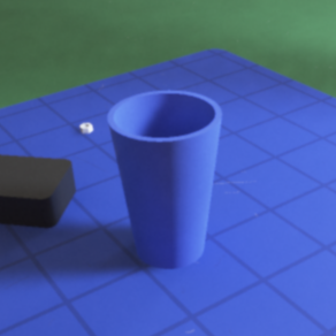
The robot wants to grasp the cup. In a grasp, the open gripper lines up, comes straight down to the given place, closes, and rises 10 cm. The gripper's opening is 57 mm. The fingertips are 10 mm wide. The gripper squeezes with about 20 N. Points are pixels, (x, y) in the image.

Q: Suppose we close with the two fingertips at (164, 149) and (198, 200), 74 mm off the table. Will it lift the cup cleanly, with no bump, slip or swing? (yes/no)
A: yes
